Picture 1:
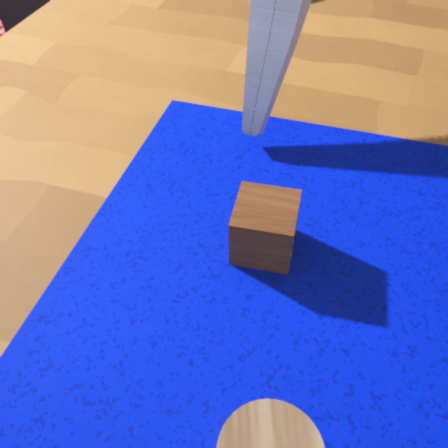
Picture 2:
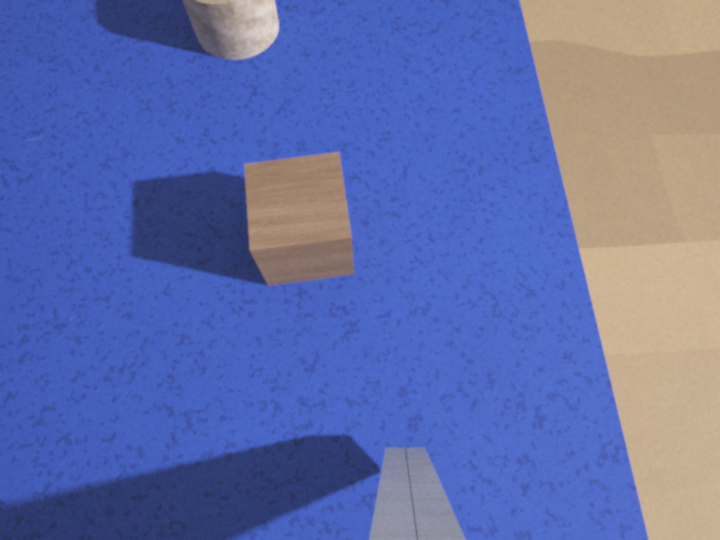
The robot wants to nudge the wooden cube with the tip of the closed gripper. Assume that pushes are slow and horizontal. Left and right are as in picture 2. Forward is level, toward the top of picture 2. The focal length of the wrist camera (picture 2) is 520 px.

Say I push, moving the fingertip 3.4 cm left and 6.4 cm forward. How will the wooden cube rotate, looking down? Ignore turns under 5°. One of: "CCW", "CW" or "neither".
CW

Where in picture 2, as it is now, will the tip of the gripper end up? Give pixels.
(294, 251)

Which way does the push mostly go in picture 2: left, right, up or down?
up
